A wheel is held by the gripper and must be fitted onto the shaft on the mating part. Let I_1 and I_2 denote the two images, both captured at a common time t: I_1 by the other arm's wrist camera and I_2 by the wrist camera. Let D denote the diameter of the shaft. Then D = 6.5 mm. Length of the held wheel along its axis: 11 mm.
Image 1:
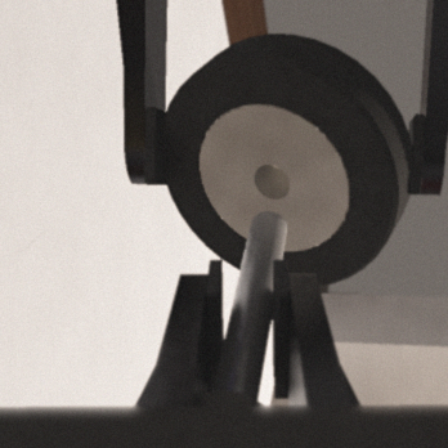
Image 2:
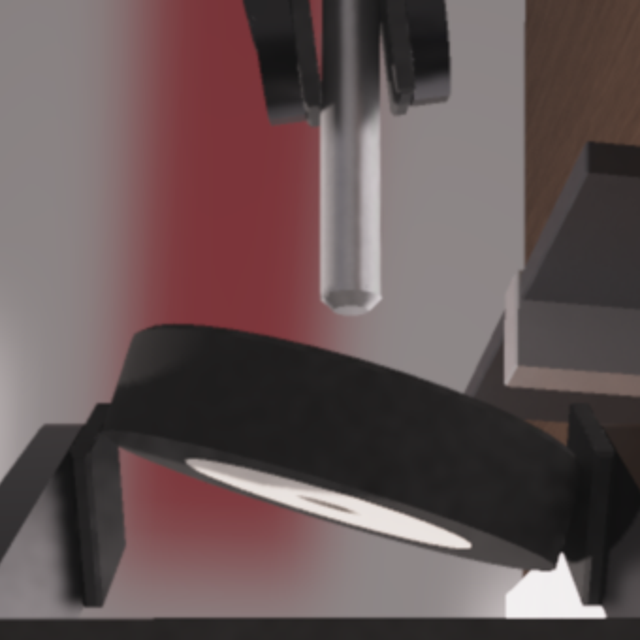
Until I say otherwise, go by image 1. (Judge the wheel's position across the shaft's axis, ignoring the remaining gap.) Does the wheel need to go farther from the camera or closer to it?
Farther from the camera, by 1.8 mm.

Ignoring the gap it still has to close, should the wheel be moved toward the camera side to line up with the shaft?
No
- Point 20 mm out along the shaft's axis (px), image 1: x=281, y=166
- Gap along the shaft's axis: 10.6 mm
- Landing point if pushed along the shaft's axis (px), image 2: x=358, y=305
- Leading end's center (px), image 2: x=358, y=405
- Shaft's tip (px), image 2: x=350, y=310
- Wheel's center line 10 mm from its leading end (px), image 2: x=330, y=497
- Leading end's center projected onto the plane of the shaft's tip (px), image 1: x=265, y=213
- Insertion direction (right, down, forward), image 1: [-0.11, 0.63, -0.77]
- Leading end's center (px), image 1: x=271, y=182
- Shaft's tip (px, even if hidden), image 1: x=269, y=222

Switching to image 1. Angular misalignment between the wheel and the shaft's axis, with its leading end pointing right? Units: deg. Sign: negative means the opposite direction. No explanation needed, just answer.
-16

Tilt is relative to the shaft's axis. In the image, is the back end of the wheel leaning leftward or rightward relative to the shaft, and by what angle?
Rightward, 16°
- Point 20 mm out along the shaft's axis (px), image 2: x=350, y=497
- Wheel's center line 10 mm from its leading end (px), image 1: x=291, y=158
